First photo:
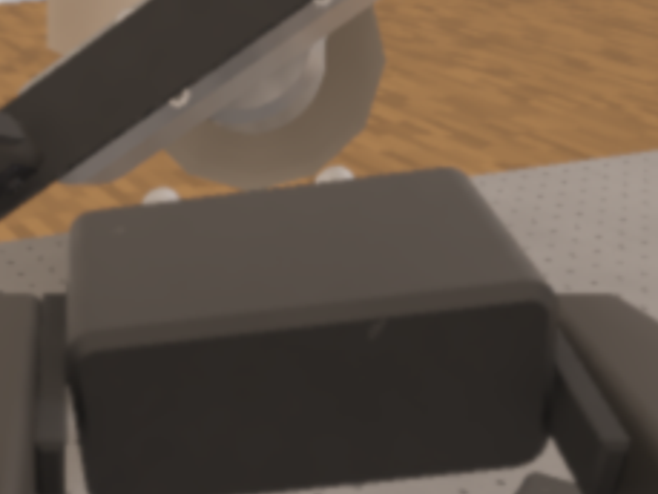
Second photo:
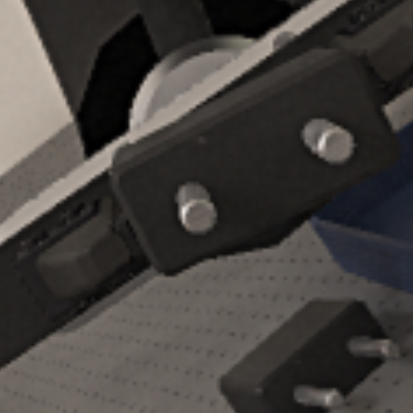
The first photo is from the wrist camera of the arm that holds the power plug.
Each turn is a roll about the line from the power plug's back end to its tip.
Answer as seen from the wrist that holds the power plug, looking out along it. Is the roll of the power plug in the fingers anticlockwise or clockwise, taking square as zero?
Anticlockwise

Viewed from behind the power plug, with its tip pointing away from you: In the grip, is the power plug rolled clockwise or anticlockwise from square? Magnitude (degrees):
Anticlockwise, 8 degrees

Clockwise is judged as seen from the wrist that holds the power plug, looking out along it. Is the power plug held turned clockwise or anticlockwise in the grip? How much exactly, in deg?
Anticlockwise, 8 degrees

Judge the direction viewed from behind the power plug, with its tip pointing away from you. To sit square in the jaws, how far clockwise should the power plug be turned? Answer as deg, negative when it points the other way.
8
